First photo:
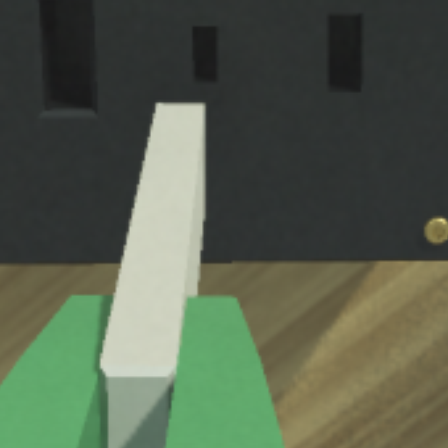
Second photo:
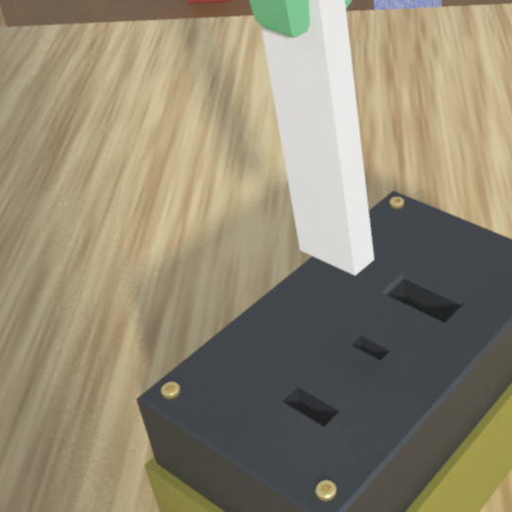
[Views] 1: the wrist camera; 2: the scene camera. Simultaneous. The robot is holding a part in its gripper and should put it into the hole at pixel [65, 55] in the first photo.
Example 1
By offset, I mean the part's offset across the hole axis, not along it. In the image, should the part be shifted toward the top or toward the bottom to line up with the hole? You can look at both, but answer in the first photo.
Toward the top

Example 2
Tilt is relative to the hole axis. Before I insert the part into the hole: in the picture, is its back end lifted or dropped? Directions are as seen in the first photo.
Dropped

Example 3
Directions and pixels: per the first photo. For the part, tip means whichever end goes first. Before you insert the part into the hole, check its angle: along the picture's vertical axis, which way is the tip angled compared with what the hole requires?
Up

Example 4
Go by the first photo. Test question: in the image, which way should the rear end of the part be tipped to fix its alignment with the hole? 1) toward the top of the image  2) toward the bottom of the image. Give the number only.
1

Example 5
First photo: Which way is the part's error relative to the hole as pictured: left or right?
Right

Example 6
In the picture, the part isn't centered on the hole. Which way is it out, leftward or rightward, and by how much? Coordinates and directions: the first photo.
Rightward, 18.3 mm
